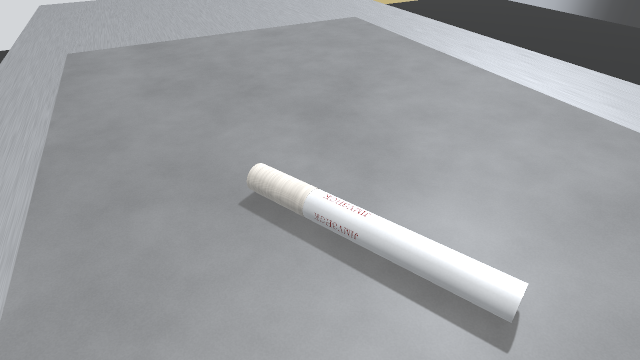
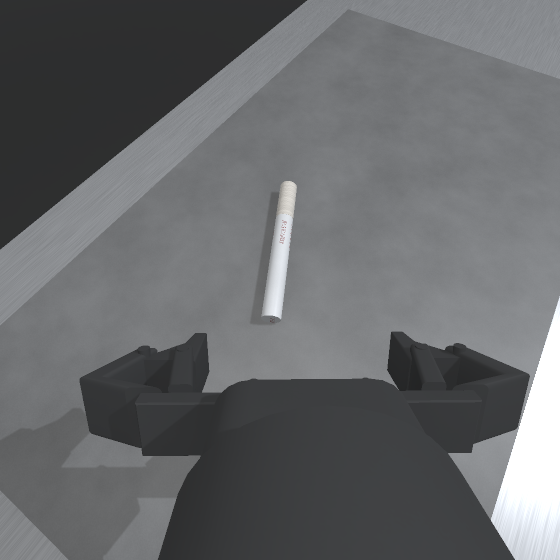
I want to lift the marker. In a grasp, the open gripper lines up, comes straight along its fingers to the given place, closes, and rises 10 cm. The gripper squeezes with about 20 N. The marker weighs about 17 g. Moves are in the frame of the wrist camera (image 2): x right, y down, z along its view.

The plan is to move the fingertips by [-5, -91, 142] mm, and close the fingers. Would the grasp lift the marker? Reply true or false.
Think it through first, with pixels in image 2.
Open fingertips: [236, 212] and [331, 211]
Their height above the table: 31 mm
Way in: clear.
Between the pads: nothing. They close 10 mm to the side of it.
Answer: false

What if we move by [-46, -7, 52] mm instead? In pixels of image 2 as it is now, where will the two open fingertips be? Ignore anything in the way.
[149, 322] and [285, 322]

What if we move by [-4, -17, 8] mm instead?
[202, 314] and [375, 313]

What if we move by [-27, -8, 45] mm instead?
[178, 323] and [318, 322]

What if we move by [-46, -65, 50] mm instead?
[147, 225] and [285, 225]
